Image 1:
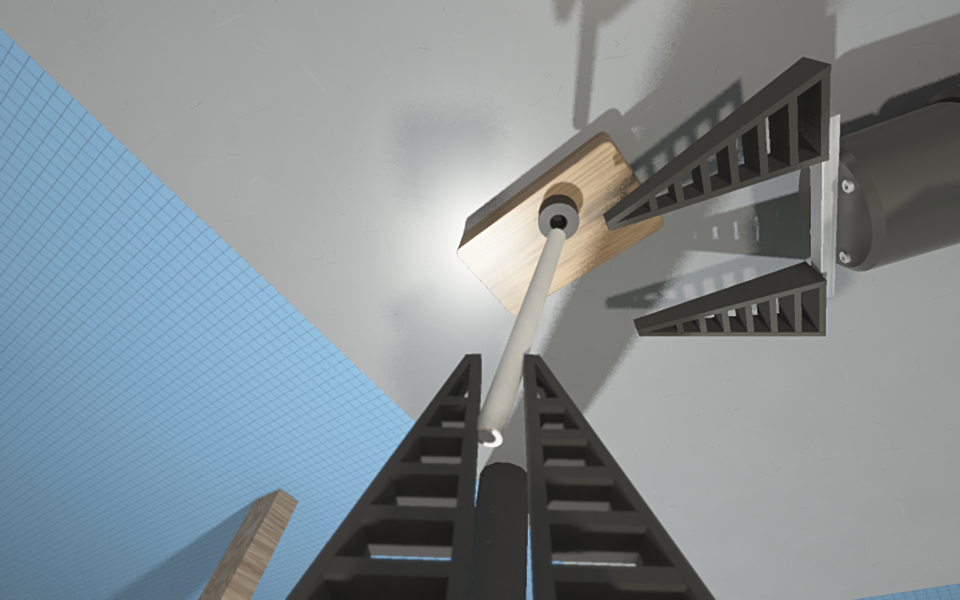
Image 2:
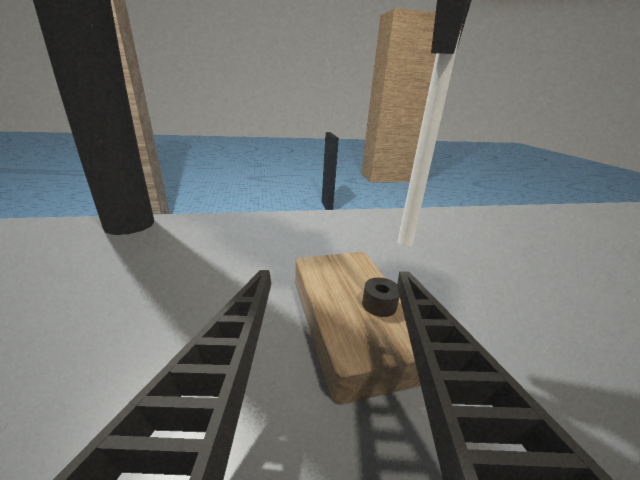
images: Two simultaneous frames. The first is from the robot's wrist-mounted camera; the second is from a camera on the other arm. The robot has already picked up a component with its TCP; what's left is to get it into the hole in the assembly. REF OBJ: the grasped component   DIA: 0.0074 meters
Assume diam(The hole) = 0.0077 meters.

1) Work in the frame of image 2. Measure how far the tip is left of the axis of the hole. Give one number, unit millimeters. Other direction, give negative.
-6.5
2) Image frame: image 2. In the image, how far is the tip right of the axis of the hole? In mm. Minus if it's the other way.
6.5
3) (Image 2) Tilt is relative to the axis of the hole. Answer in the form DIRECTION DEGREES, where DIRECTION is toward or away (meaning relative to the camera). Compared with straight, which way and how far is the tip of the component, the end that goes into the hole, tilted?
toward 9.6
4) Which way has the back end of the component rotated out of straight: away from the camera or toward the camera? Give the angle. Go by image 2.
Away from the camera, 9.6°
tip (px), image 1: [556, 236]
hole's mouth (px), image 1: [558, 222]
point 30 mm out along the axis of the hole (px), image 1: [560, 251]
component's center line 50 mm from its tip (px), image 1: [534, 299]
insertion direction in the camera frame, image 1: [0.12, -0.56, 0.82]
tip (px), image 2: [404, 243]
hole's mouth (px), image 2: [382, 287]
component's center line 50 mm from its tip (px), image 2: [427, 139]
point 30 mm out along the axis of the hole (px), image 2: [391, 240]
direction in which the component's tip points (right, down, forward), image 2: [-0.11, 0.94, 0.33]
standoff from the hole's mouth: 29.2 mm
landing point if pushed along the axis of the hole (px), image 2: [394, 289]
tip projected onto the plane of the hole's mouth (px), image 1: [555, 210]
